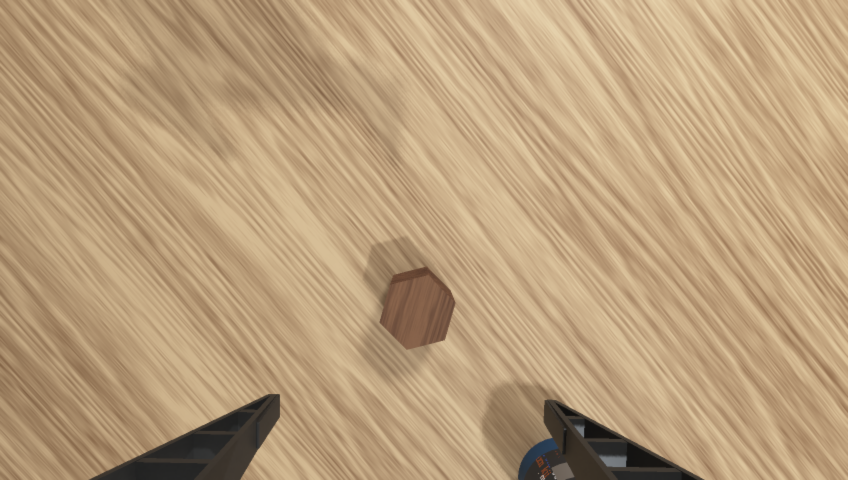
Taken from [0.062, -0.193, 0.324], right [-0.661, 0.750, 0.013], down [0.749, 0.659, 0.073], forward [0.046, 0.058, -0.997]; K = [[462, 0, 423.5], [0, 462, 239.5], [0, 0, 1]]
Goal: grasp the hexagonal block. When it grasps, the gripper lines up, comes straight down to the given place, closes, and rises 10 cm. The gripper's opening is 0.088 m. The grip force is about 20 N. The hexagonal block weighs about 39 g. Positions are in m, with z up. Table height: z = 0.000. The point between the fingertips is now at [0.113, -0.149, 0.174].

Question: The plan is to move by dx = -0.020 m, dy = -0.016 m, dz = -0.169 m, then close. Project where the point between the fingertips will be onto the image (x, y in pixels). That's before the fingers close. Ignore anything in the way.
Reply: [416, 266]

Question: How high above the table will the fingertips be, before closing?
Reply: 0.005 m

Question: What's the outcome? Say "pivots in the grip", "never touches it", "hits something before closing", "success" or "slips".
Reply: slips

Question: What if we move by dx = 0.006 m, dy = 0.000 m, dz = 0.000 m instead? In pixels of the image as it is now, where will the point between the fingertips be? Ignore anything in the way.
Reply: [400, 421]

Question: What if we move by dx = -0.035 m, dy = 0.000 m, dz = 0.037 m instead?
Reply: [502, 371]

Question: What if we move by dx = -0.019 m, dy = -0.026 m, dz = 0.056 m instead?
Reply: [374, 378]

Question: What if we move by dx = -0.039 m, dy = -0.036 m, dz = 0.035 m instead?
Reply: [406, 264]

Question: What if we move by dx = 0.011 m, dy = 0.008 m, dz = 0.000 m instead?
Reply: [410, 447]

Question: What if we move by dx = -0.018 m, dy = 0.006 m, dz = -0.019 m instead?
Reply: [457, 362]

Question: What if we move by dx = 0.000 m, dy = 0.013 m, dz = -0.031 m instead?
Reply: [437, 395]

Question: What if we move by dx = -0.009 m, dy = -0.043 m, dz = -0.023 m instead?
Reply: [343, 292]
